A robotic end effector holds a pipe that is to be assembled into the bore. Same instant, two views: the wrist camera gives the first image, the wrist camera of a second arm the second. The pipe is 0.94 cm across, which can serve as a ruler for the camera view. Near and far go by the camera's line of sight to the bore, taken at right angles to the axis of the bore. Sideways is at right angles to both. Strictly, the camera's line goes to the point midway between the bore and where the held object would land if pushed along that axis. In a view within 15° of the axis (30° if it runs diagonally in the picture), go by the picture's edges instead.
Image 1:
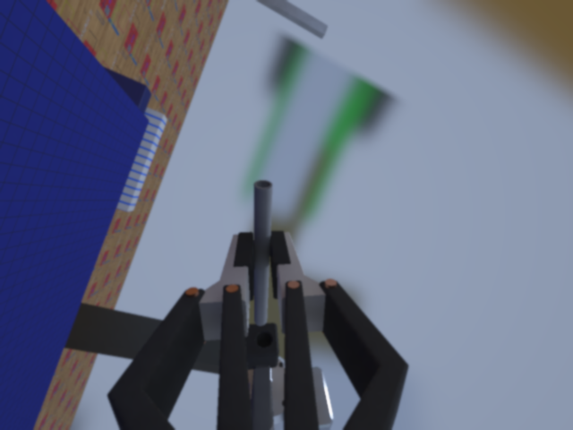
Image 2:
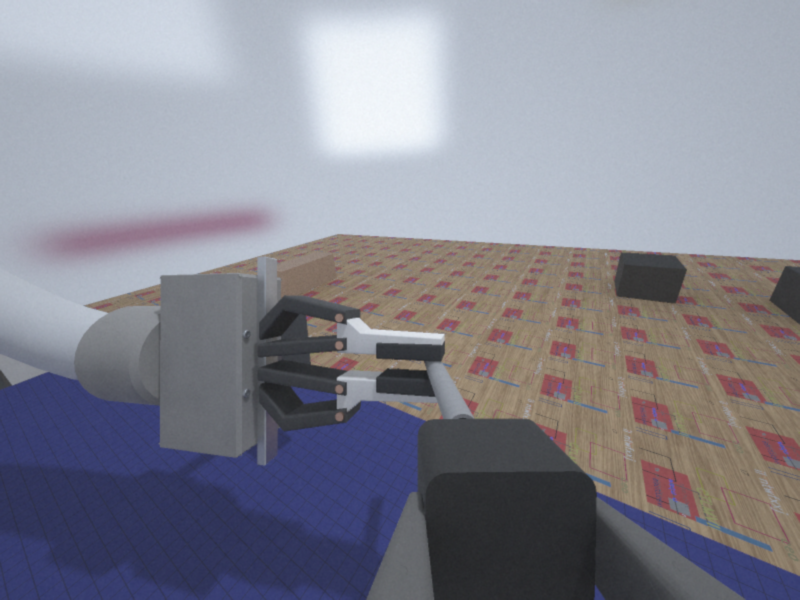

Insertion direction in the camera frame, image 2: [0.02, 0.03, -1.00]
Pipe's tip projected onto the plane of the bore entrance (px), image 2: (483, 475)
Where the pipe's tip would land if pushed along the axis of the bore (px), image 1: (260, 336)
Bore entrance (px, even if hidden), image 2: (472, 463)
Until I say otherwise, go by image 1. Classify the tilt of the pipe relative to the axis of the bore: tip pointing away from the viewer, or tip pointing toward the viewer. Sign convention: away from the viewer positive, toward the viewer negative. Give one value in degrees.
0
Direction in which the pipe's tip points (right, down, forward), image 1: [-0.07, 0.82, 0.57]
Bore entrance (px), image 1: (264, 339)
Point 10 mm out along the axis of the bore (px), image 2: (462, 440)
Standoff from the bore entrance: 21.6 mm
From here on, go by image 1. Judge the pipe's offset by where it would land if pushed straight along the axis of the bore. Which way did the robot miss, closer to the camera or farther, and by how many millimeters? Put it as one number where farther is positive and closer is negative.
+2.6 mm
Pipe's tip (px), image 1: (260, 320)
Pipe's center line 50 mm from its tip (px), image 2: (439, 377)
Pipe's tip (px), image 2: (462, 429)
